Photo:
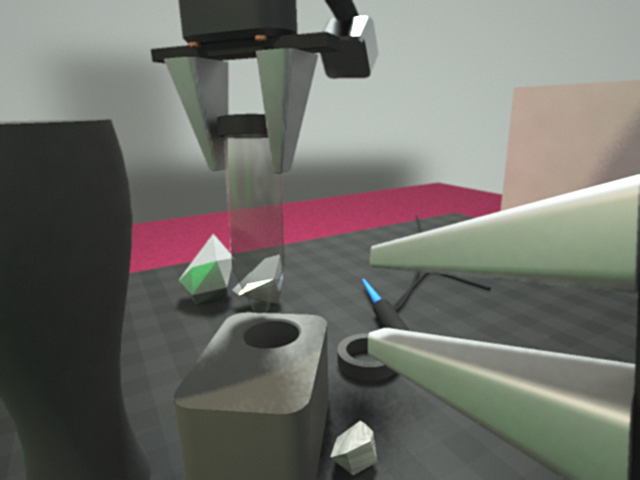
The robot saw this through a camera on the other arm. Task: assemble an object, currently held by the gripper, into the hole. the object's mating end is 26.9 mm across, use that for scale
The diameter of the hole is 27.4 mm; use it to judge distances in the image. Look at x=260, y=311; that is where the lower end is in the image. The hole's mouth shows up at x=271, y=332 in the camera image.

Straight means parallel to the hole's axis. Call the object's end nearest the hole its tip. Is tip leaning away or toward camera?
toward
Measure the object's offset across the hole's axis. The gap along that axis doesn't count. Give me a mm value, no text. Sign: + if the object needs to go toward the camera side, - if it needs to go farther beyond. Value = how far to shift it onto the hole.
16.6
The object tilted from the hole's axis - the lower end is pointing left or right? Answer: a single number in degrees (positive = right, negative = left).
-1
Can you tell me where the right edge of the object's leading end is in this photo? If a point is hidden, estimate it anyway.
x=267, y=311
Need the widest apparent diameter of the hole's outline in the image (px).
56 px
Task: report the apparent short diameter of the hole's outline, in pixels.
28 px
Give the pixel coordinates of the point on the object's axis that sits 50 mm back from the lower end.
x=256, y=216
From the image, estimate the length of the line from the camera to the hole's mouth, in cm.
21.3 cm
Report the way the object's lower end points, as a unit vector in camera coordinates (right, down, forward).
[0.02, 0.98, 0.17]
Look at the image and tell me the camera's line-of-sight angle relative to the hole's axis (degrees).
61 degrees
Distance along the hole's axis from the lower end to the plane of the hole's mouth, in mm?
3.5 mm
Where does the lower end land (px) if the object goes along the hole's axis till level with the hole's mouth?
x=261, y=317
